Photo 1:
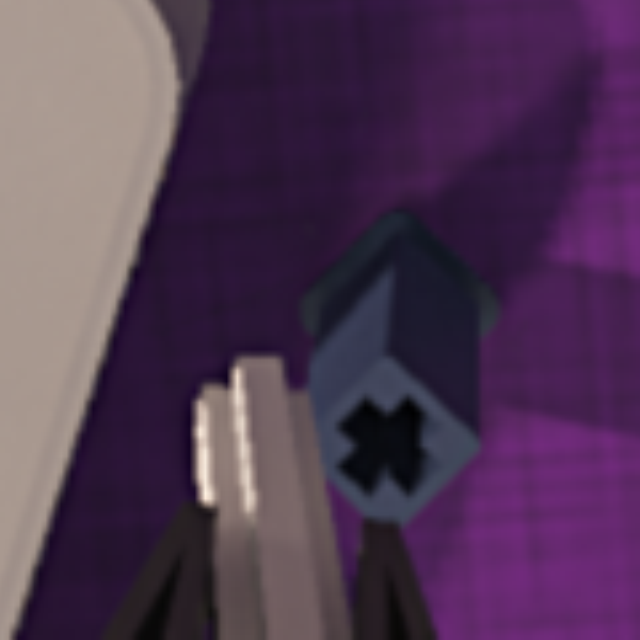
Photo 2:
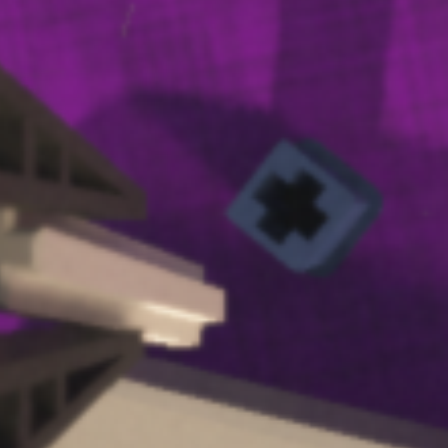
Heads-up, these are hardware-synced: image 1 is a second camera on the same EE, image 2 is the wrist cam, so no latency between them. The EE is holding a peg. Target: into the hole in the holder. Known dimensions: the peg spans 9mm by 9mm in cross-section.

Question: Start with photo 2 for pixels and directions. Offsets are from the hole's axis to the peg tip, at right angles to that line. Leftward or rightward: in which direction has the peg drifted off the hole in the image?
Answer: Leftward
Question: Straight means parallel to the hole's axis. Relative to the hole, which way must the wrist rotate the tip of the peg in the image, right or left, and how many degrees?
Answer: Left, 5 degrees
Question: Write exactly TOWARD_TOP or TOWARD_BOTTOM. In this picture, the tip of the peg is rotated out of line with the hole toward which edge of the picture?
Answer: TOWARD_BOTTOM
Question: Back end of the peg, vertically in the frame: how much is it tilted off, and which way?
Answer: 8°, up
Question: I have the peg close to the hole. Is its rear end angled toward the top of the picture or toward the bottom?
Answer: Top
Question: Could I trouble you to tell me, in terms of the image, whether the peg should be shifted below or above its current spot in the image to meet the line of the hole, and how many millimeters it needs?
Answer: Above, 12 mm
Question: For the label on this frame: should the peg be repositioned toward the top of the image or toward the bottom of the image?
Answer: Top
